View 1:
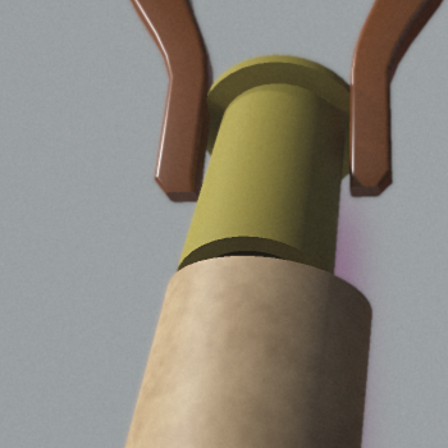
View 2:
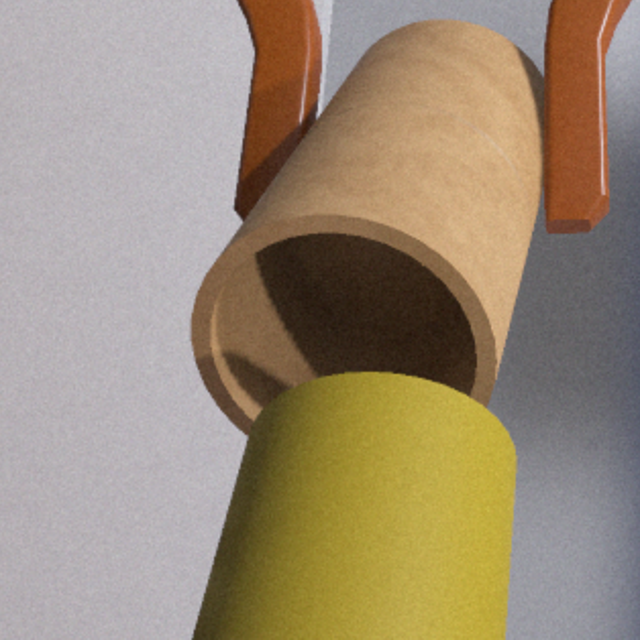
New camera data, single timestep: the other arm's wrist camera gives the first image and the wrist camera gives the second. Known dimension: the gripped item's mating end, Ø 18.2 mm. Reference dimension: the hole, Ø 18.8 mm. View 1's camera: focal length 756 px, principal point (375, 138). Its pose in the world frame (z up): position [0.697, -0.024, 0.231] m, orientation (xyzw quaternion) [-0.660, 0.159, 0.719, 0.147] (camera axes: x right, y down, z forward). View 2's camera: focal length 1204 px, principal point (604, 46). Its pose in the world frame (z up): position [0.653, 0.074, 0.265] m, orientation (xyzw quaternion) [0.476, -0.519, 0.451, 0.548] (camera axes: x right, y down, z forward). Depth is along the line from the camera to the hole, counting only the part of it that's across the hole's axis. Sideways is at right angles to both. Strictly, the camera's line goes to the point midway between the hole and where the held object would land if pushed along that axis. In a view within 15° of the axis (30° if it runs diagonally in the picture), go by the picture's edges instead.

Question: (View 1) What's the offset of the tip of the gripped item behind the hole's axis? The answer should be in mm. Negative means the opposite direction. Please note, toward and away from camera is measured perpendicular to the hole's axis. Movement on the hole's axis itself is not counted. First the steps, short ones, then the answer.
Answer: View 1: tip at (253, 292), hole at (270, 305)
View 2: tip at (383, 458), hole at (343, 351)
Let g be the gap along the axis, d the offset away from view 1's camera, and s the offset to the right in view 1
s ≈ -2.1 mm
In view 1 it looks 1.1 mm out along the axis: 0.91 g - 0.41 d - 0.01 s = 1.1
In view 2 it looks 5.4 mm out along the axis: 0.61 g + 0.62 d + 0.48 s = 5.4
Solving: g = 4.0 mm, d = 6.4 mm
Final answer: 6.4

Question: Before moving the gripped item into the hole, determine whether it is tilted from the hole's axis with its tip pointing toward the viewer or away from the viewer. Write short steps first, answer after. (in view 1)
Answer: Tip at (253, 292)
30 mm back along its center line: (282, 136)
If it were straight, that would be at (291, 95)
The difference has a component of 35.4 px away from the viewer
At about 4.3 px/mm, that's 35.4 / 4.3 = 8.2 mm
Its rear end leans asin(8.2 / 30) = 16° that way, so its tip points toward the viewer
Final answer: toward

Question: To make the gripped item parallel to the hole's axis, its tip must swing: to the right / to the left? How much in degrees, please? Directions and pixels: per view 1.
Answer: 0°
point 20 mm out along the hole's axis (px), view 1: (297, 153)
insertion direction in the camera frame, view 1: [-0.08, 0.79, -0.61]
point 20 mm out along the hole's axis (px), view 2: (243, 567)
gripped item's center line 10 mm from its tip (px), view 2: (359, 599)
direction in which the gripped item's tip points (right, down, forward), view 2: [0.00, -0.59, 0.81]
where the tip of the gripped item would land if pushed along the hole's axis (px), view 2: (396, 420)
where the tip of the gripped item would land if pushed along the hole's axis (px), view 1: (247, 326)

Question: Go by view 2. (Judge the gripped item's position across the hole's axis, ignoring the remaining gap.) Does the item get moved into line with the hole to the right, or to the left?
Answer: left

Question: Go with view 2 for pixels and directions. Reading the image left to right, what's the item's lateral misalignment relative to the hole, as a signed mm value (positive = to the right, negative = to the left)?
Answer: +5.3 mm
